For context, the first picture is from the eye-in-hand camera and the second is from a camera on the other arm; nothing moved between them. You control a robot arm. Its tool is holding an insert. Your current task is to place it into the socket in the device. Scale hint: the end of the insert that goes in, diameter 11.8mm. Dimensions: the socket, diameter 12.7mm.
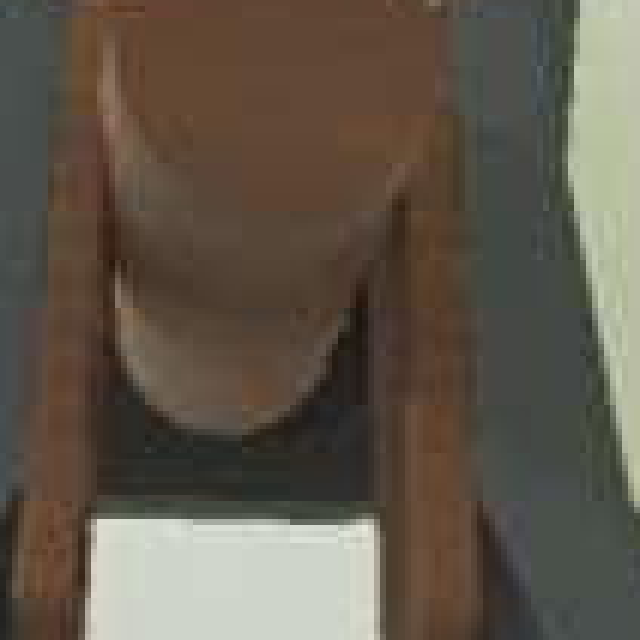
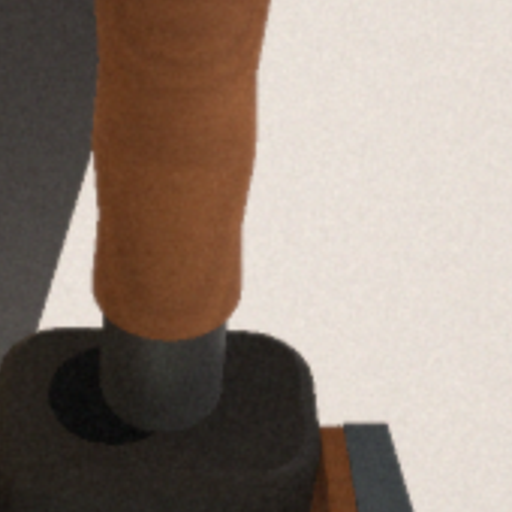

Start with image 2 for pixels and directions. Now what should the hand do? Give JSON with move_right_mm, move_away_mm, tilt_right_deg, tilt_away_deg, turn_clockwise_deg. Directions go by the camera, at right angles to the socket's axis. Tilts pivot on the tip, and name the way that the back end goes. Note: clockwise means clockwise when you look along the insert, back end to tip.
{"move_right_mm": -4.7, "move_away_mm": -0.8, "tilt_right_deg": 0, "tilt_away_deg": 0, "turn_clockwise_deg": 0}
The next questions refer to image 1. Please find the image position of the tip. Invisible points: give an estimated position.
[220, 349]
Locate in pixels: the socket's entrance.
[289, 340]
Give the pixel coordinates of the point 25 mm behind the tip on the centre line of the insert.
[230, 294]
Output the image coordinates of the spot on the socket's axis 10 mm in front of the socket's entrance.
[296, 319]
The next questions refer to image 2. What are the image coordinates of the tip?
[161, 387]
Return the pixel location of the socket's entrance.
[113, 393]
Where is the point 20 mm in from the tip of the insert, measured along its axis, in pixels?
[169, 238]
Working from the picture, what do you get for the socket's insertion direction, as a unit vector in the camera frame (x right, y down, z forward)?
[-0.03, 0.76, 0.65]
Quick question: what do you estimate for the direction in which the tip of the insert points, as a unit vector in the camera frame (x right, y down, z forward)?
[-0.03, 0.76, 0.65]
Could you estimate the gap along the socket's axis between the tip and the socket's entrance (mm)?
0 mm
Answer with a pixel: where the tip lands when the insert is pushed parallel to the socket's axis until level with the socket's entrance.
[161, 388]
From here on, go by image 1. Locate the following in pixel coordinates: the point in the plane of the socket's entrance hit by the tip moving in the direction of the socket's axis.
[220, 350]
